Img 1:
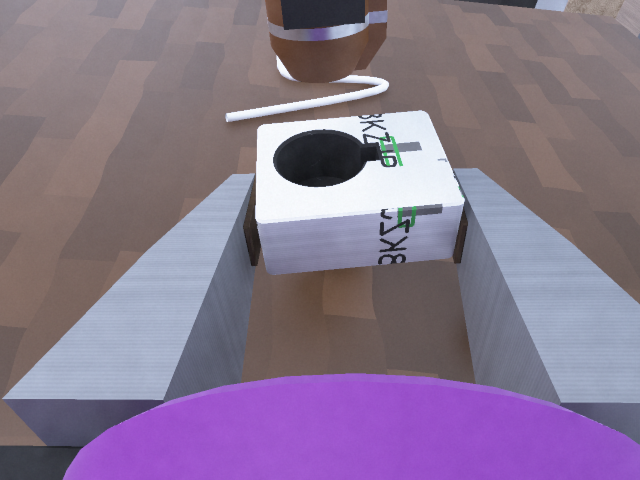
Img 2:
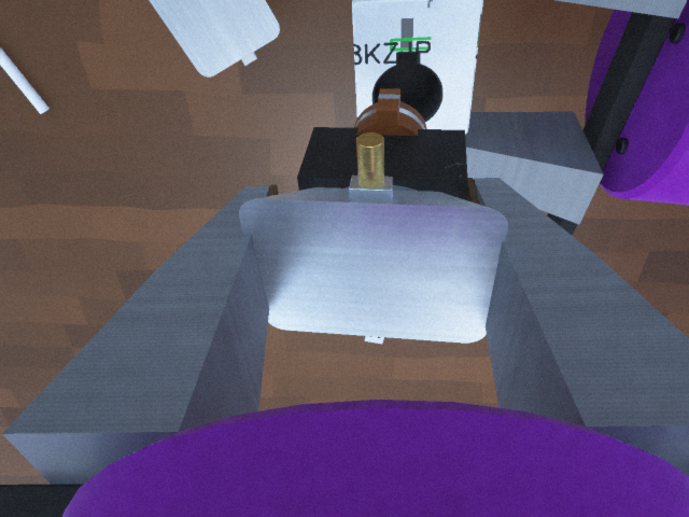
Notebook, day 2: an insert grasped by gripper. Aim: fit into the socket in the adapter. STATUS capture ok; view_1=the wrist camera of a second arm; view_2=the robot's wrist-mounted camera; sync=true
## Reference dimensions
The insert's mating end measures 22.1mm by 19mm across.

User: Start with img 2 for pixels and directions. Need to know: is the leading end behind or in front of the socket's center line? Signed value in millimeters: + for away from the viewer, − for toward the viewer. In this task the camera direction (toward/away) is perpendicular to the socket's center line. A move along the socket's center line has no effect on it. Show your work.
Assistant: Img 2: leading end at x=391, y=122, socket at x=407, y=96
Img 1: leading end at x=321, y=70, socket at x=320, y=156
Let g be the gap along the axis, d the offset away from img 2's camera, and s the offset to the right in img 2
s ≈ -5.1 mm
In img 2 it looks 5.8 mm out along the axis: 0.46 g + 0.89 d + 0.03 s = 5.8
In img 1 it looks 17.0 mm out along the axis: 0.8 g - 0.09 d - 0.59 s = 17.0
Solving: g = 17.2 mm, d = -2.2 mm
=> -2.2

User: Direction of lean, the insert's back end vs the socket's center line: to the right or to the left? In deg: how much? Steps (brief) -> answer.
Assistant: Leading end at x=391, y=122
50 mm back along its center line: x=374, y=253
If it were straight, that would be at x=404, y=252
The difference has a component of 29.5 px to the left
At about 5.1 px/mm, that's 29.5 / 5.1 = 5.8 mm
Its back end leans asin(5.8 / 50) = 7° that way, so its leading end points to the right
=> Left, 7°
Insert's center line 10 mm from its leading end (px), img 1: x=318, y=18
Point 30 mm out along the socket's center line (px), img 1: x=310, y=17
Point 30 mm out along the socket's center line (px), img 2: x=415, y=153
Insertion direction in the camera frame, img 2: [0.02, -0.68, 0.73]
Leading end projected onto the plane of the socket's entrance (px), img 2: x=389, y=92
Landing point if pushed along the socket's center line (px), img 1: x=325, y=141
